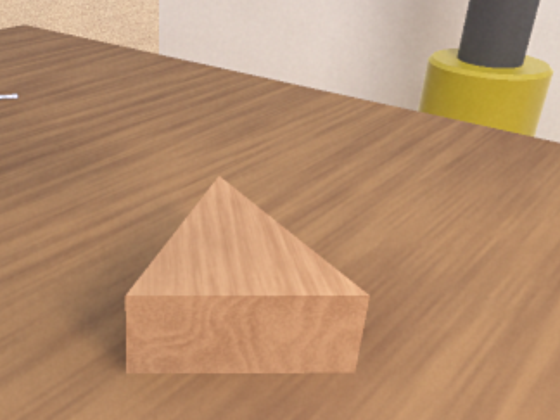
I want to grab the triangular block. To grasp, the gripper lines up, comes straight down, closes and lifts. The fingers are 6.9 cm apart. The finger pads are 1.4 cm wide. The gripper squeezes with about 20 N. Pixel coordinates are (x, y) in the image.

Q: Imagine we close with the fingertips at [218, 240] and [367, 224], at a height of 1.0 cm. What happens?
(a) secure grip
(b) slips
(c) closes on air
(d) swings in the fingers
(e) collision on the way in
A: e
